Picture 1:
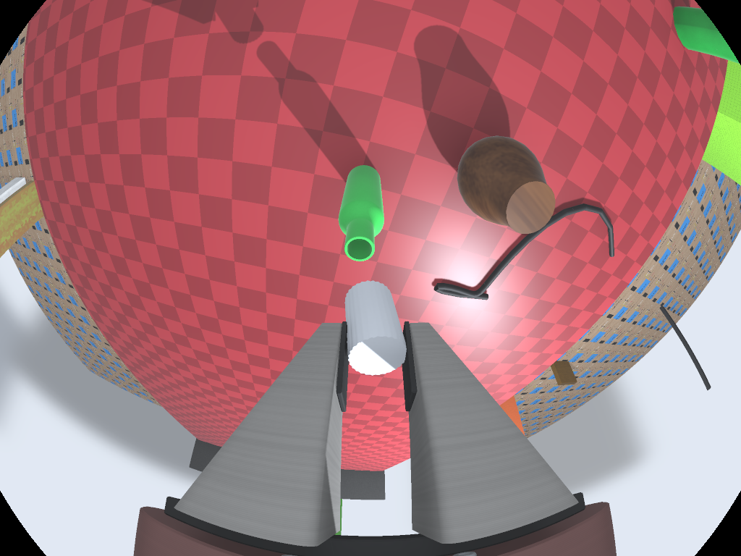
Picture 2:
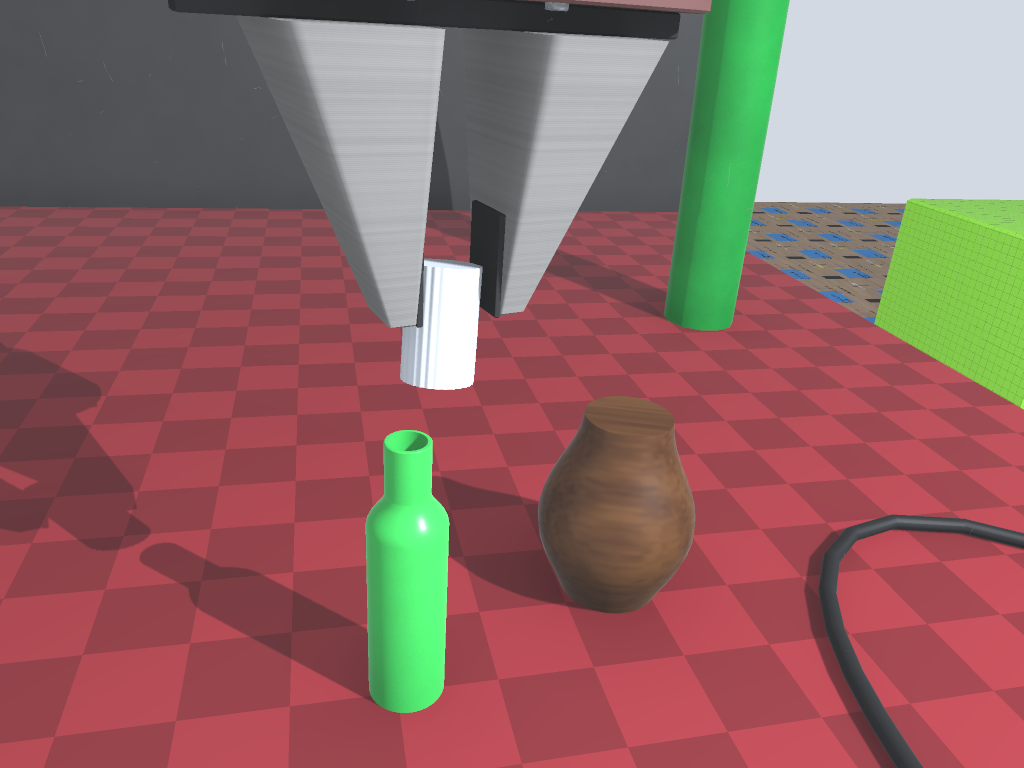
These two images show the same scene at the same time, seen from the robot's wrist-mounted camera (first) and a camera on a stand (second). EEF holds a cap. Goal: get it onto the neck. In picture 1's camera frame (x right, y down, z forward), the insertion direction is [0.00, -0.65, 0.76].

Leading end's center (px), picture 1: (368, 300)
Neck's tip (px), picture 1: (359, 249)
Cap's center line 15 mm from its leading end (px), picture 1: (372, 325)
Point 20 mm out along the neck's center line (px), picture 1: (357, 279)
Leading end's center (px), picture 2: (436, 379)
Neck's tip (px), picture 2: (408, 441)
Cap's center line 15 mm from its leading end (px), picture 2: (440, 322)
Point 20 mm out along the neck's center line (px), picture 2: (408, 374)
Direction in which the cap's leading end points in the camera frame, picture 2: [-0.09, 0.96, 0.25]
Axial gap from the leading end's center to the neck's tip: 22.0 mm
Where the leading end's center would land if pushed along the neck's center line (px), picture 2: (435, 454)
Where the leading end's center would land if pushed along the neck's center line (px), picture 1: (368, 266)

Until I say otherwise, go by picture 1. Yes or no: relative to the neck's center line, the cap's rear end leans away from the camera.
No

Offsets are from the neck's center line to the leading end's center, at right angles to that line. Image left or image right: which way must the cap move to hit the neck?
Image left

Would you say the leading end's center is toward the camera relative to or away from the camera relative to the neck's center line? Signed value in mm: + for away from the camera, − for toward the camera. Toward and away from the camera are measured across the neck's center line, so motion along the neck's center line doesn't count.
9.2

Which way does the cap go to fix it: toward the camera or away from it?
Toward the camera, 9.2 mm.

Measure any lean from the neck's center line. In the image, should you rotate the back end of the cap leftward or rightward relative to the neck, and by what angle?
Leftward, 6°

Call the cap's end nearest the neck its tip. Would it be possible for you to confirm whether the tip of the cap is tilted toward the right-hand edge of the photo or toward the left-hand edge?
It is tilted toward the left-hand edge.
